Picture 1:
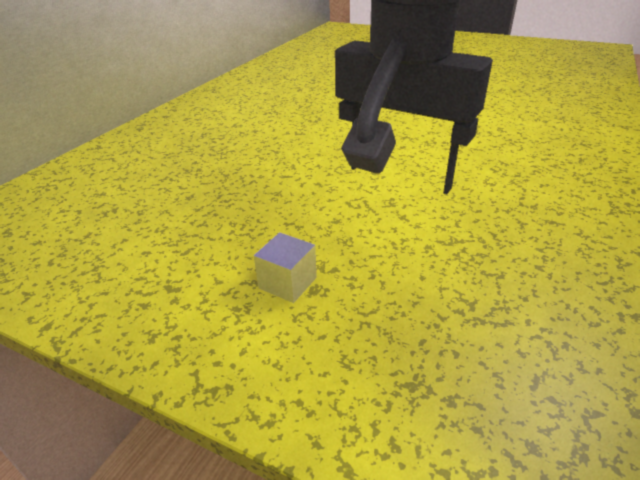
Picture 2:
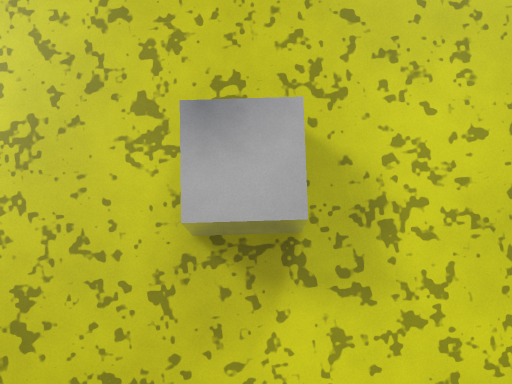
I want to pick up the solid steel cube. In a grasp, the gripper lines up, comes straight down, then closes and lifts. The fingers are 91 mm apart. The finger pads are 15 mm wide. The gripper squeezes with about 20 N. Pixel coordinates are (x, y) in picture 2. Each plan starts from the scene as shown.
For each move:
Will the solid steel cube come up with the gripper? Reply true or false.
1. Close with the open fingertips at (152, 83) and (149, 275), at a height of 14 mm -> false
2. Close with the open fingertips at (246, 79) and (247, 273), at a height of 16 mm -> true
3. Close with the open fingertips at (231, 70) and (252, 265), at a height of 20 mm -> true
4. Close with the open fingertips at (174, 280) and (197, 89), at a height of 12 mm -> false
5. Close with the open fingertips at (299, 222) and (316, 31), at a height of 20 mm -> false
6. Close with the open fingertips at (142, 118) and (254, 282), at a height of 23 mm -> false
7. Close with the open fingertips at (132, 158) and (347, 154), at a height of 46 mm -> true
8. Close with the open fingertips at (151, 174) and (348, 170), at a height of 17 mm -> true
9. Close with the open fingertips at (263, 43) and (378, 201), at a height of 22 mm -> false
